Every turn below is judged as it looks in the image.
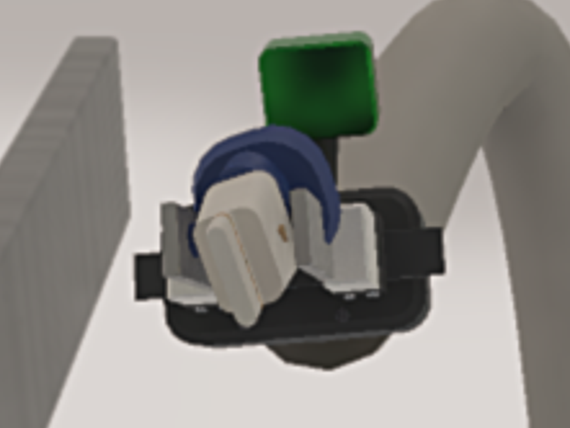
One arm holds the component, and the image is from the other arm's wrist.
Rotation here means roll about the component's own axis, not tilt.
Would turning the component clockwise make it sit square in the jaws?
Yes

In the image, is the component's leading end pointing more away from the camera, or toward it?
Toward
